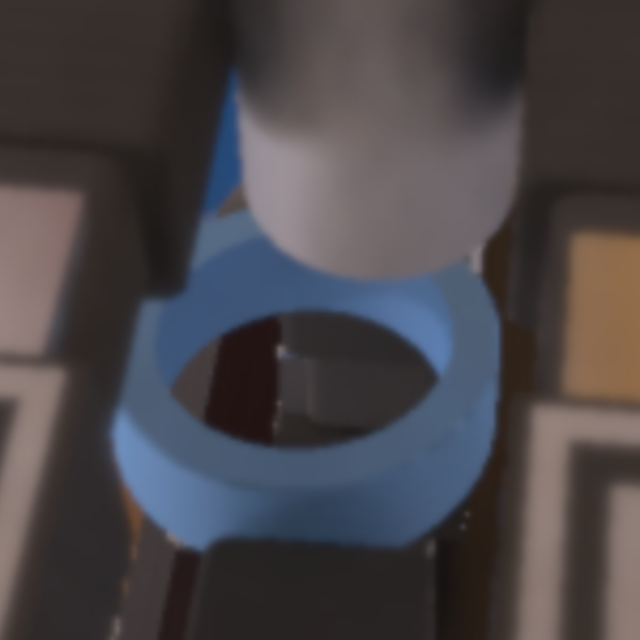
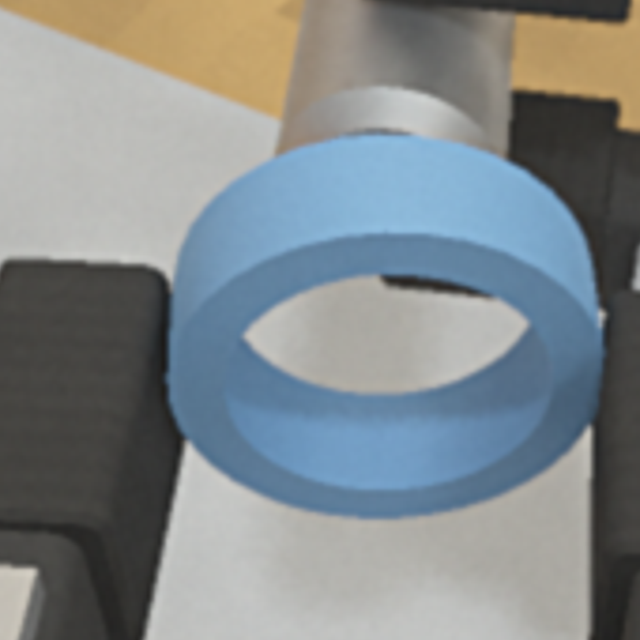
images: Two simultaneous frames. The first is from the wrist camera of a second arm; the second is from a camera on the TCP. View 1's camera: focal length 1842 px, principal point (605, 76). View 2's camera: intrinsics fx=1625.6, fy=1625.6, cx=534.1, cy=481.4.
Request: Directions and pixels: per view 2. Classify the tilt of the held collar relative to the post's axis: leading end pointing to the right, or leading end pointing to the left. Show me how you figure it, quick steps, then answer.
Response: Leading end at (385, 292)
10 mm back along its center line: (391, 409)
If it were straight, that would be at (371, 407)
The difference has a component of 20.3 px to the right
At about 16.22 px/mm, that's 20.3 / 16.22 = 1.3 mm
Its rear end leans asin(1.3 / 10) = 7° that way, so its leading end points to the left
Answer: left
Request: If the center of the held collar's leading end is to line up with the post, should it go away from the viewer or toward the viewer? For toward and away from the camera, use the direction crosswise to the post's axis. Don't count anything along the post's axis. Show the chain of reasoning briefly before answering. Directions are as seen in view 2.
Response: View 2: leading end at (385, 292), post at (386, 198)
View 1: leading end at (305, 333), post at (381, 191)
Let g be the gap along the axis, d the offset away from view 2's camera, and s the offset to the right in view 2
s ≈ 0.7 mm
In view 2 it looks 6.0 mm out along the axis: 0.68 g + 0.74 d = 6.0
In view 1 it looks -5.2 mm across the axis (right is positive): 1.0 d + 0.01 s = -5.2
Solving: g = 14.5 mm, d = -5.2 mm
Answer: away
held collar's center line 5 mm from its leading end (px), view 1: (306, 380)
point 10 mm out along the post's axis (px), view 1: (380, 284)
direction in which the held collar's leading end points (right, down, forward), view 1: [0.09, -0.77, -0.63]
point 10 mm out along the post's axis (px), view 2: (374, 296)
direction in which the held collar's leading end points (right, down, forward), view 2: [-0.09, -0.79, 0.60]
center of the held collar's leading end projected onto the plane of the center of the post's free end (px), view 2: (403, 146)
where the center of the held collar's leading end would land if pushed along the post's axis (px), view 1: (299, 200)
